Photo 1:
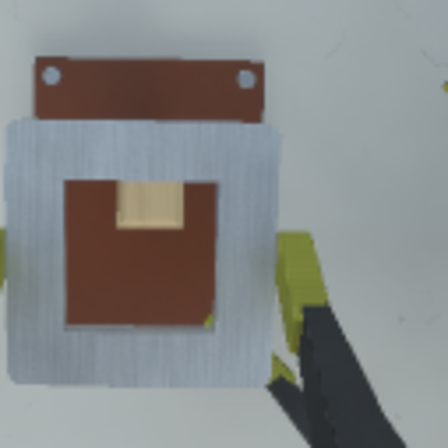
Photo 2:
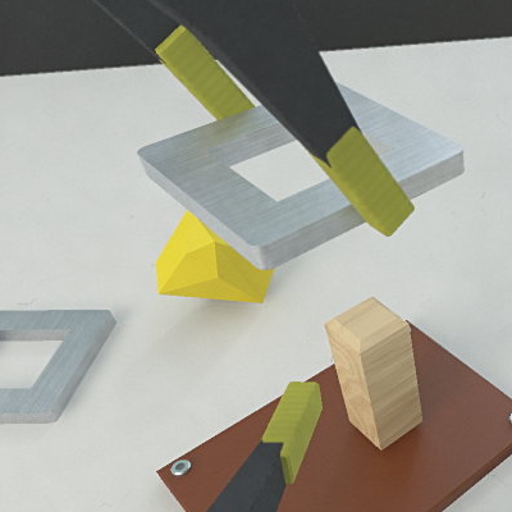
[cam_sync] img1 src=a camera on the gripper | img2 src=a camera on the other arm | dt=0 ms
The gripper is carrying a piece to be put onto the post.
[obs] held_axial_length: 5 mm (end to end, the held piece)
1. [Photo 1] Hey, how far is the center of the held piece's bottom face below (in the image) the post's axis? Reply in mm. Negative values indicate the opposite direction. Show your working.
Leading end at (140, 253), post at (150, 196)
Gap along the axis ≈ 43.9 mm
Pushed straight on, it lands at (142, 220)
Its miss has a component of 24.6 px down in the image
Scale that way ≈ 4.2 px/mm
Offset = 24.6 / 4.2 = 5.9 mm
So: +5.9

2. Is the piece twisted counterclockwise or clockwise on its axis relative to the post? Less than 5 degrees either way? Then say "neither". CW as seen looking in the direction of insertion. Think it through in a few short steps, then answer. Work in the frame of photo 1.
Across its leading end, its midline runs from (9, 250) to (271, 254)
Matched to the post, that would run from (9, 250) to (271, 254)
So it's rolled about 0°
So: neither

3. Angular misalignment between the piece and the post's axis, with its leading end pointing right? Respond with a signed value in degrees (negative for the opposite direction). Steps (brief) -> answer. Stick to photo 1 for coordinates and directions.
Leading end at (140, 253)
10 mm back along its center line: (139, 263)
If it were straight, that would be at (140, 263)
The difference has a component of 0.2 px left
At about 5.81 px/mm, that's 0.2 / 5.81 = 0.0 mm
Its back end leans asin(0.0 / 10) = 0° that way
So: 0
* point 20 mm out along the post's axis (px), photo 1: (150, 206)
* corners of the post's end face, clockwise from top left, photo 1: (126, 170), (175, 171), (174, 221), (125, 220)
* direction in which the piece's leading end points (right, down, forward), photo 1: [-0.03, -0.09, 1.00]
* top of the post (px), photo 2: (365, 318)
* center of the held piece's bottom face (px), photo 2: (306, 172)
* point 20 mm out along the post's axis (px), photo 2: (352, 255)
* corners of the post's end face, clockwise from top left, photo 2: (333, 318), (370, 297), (397, 317), (360, 340)
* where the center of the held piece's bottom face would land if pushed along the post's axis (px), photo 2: (342, 325)

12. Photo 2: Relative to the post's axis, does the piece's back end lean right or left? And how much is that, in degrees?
0 degrees

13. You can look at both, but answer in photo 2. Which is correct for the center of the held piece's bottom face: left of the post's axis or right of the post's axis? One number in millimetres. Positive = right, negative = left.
-6.0

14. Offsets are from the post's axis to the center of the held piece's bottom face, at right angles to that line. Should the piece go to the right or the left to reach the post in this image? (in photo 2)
The right
